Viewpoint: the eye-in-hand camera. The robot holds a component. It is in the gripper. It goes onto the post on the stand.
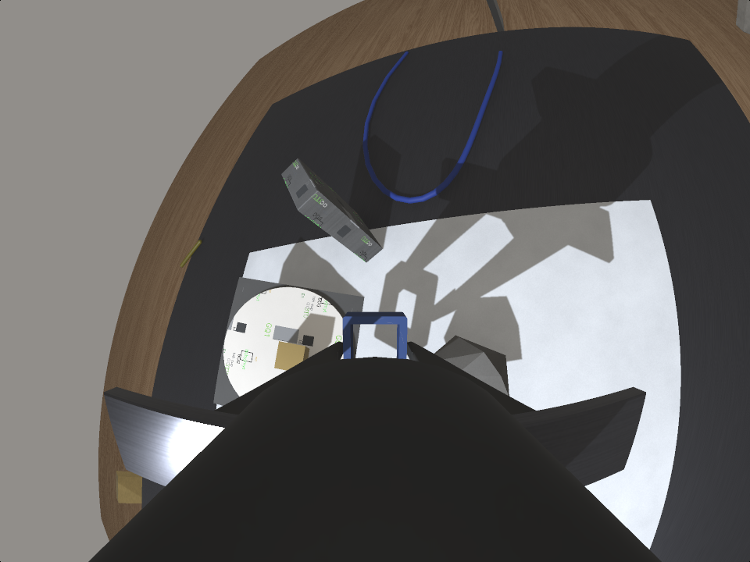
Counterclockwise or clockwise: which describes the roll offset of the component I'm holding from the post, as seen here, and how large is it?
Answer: Counterclockwise, 8°.
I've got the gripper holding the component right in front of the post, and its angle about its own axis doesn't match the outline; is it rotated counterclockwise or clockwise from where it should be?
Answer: It's rotated 8° counterclockwise from where it should be.
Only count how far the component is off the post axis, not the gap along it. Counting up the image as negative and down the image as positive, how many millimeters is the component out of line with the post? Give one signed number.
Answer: -12.0 mm
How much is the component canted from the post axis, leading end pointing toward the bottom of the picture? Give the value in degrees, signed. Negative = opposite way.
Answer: -21
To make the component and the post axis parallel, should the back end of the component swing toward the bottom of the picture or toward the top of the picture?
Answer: up
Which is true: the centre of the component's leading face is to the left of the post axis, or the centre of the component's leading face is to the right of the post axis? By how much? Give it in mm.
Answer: 57.1 mm right
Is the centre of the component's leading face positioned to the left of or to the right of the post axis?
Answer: right
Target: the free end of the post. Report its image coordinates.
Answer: (289, 357)
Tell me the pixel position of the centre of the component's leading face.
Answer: (375, 340)
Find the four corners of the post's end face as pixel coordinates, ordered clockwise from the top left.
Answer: (278, 341), (305, 346), (300, 373), (274, 368)
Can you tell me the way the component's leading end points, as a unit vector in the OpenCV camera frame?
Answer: [0.00, -0.04, 1.00]
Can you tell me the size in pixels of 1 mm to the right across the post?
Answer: 1.4
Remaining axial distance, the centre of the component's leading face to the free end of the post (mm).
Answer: Can't tell exactly when looking along the axis: roughly 7 to 28 mm. A look from the side would settle it.
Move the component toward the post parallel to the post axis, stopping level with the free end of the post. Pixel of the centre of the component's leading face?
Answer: (373, 342)
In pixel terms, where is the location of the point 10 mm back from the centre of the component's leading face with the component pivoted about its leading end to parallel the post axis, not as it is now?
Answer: (376, 338)
